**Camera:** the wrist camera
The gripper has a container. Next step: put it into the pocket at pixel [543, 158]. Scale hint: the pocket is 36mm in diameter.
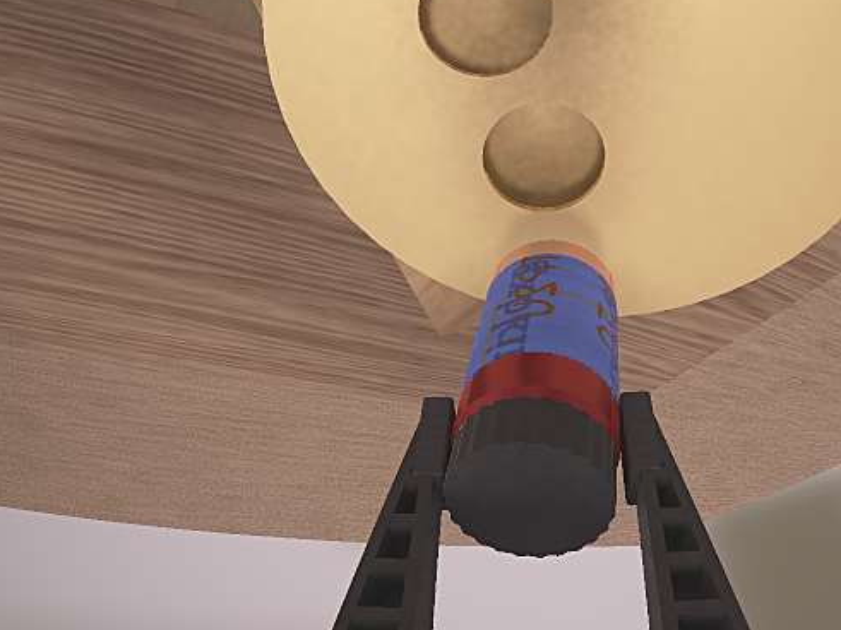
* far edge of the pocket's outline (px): (545, 211)
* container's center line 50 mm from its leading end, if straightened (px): (557, 432)
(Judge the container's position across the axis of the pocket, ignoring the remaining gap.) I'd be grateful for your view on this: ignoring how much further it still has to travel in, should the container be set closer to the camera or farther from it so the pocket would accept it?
closer
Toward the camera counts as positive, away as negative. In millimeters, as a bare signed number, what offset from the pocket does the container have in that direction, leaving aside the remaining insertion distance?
-22.4
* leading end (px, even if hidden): (553, 293)
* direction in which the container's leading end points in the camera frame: [0.04, -0.59, 0.81]
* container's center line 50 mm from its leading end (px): (538, 416)
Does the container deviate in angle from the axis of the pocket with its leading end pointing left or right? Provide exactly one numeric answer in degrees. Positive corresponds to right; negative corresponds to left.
+4.4
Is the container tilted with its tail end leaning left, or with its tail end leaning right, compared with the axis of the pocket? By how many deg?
left, 4.4°
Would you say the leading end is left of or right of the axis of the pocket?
right
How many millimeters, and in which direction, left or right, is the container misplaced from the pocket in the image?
1.7 mm, right
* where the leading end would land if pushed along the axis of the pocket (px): (551, 223)
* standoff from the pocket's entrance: 36.2 mm
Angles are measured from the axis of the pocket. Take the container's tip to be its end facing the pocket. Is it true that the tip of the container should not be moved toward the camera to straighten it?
No
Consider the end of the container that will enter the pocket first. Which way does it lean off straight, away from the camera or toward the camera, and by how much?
Away from the camera, 5.4°
